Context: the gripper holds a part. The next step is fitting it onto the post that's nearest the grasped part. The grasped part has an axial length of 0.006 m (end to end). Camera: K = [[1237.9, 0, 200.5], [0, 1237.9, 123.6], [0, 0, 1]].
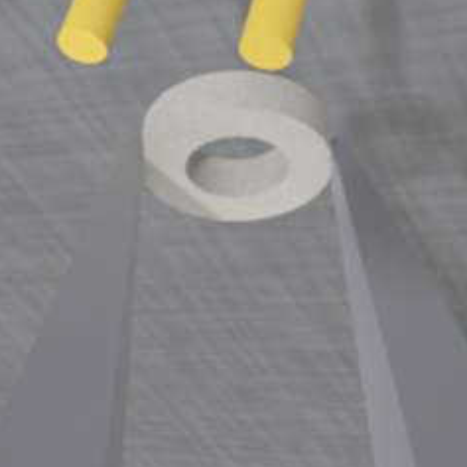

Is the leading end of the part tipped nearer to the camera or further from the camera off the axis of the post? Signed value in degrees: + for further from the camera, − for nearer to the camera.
3

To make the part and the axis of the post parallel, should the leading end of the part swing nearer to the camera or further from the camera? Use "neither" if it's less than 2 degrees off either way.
Nearer

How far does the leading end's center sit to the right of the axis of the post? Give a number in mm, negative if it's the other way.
-0.9

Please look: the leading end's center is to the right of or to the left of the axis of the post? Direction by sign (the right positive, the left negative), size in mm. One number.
-0.9

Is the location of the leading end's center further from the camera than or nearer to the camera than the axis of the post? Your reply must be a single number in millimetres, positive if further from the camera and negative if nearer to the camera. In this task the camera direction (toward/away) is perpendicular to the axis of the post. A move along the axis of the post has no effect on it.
0.4

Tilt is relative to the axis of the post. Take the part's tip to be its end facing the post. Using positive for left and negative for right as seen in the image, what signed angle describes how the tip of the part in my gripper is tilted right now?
13°

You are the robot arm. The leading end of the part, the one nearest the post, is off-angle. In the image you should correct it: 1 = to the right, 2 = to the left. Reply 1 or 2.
1
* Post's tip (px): (265, 52)
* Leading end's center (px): (236, 129)
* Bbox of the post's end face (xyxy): [239, 34, 291, 69]
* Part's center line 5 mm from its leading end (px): (236, 160)
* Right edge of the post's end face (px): (290, 59)
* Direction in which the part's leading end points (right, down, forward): [0.00, -0.79, 0.62]
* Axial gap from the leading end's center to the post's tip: 13.7 mm
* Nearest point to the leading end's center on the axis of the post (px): (243, 129)
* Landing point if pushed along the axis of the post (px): (258, 52)
